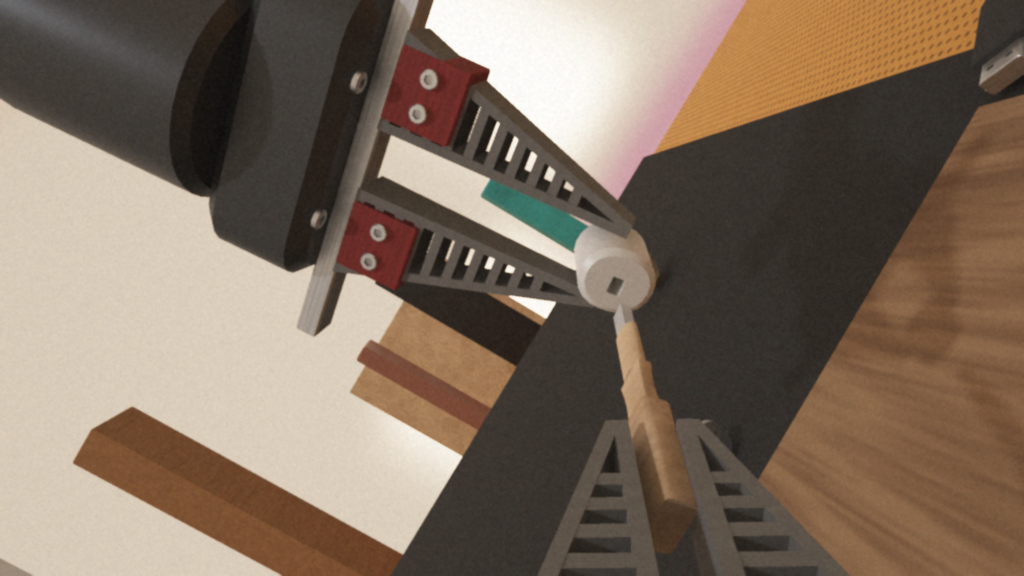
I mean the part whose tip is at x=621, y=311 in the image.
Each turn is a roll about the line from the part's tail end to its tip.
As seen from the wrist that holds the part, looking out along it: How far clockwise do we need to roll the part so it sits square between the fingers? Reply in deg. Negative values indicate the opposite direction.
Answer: -23

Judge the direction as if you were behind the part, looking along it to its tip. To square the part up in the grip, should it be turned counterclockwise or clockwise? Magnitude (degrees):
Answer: counterclockwise, 23 deg

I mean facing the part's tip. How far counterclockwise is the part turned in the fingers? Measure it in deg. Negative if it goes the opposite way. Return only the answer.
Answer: 23

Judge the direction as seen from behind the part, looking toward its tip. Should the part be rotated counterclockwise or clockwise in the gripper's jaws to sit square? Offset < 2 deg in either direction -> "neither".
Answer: counterclockwise

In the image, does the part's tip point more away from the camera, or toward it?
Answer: away
